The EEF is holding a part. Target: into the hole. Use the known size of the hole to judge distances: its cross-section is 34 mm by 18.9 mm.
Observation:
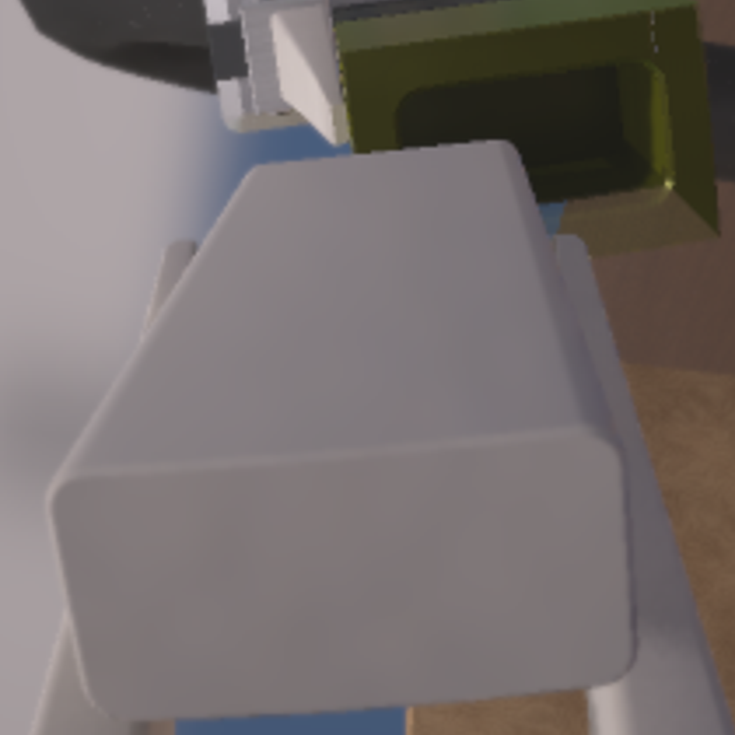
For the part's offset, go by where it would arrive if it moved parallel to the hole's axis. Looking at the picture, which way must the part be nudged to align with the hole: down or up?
Up
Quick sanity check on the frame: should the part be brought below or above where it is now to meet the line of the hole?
Above
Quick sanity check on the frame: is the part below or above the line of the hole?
Below
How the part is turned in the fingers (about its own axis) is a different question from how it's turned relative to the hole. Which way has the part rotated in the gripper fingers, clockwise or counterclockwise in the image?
Counterclockwise
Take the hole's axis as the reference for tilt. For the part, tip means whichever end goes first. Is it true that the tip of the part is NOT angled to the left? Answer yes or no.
yes
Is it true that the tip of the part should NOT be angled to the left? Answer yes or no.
no
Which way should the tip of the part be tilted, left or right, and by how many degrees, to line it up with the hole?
Left, 4.8 degrees
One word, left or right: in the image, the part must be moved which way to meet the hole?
right
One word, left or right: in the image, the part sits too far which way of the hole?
left
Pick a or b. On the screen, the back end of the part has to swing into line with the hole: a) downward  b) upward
a
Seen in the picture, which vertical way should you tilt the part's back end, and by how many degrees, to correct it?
Down, 2.4°
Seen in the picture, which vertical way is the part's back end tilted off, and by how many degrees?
Up, 2.4°
